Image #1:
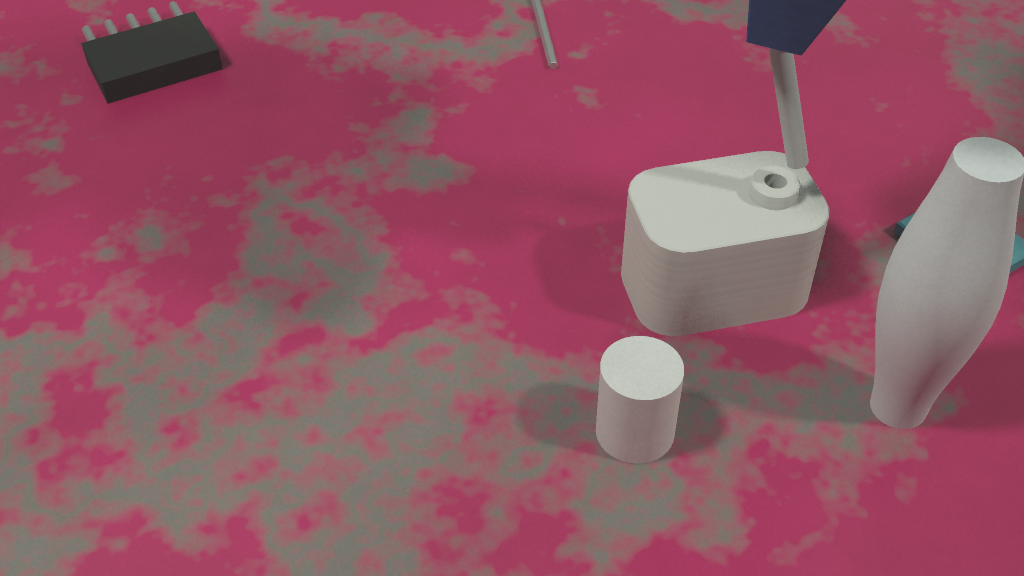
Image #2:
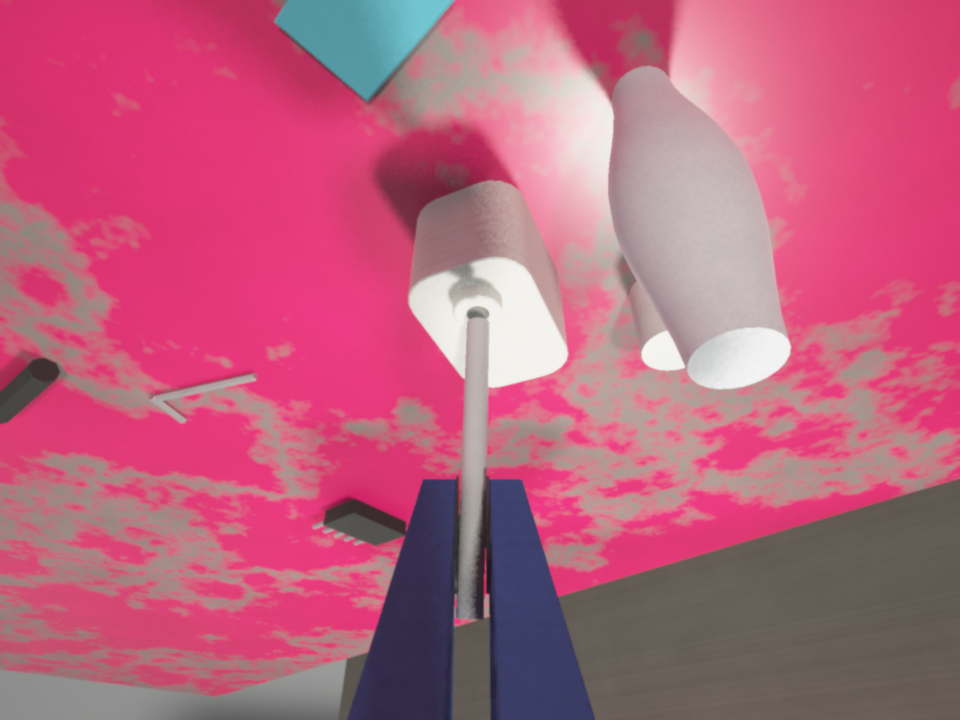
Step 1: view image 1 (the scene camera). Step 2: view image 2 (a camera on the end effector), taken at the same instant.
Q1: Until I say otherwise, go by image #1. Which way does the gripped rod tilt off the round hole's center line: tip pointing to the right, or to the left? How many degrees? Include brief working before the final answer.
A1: Tip at (797, 162)
30 mm back along its center line: (783, 67)
If it were straight, that would be at (818, 68)
The difference has a component of 34.3 px to the left
At about 4.16 px/mm, that's 34.3 / 4.16 = 8.2 mm
Its back end leans asin(8.2 / 30) = 16° that way, so its tip points to the right
=> right, 16°
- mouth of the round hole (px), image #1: (775, 180)
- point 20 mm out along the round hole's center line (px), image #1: (787, 121)
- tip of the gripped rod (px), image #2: (478, 322)
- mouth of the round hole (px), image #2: (477, 314)
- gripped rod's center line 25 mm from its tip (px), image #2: (475, 420)
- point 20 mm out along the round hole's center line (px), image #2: (477, 375)
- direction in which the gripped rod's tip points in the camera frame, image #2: [0.03, -0.92, 0.40]
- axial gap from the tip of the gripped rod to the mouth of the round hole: 7.2 mm
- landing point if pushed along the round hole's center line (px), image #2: (478, 302)
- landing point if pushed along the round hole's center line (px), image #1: (793, 183)
